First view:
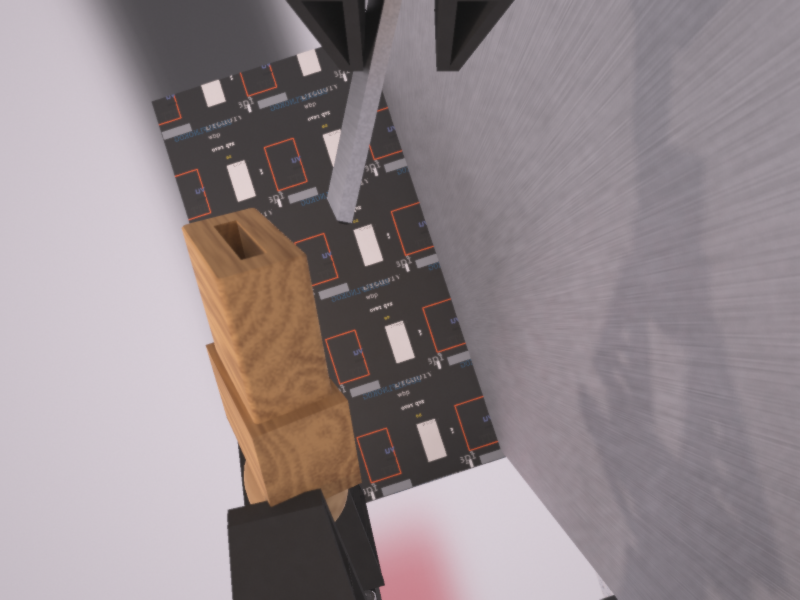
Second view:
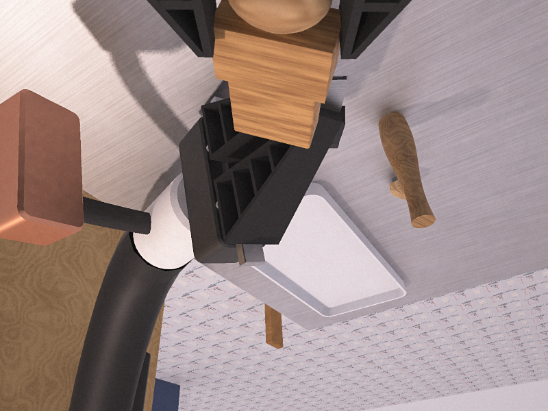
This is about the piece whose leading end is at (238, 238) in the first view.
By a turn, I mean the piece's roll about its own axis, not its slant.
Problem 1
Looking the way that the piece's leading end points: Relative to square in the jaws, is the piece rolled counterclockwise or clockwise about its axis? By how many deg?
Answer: 16° clockwise
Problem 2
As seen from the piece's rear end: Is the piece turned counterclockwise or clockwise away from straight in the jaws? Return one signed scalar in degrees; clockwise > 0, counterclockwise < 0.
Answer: 16
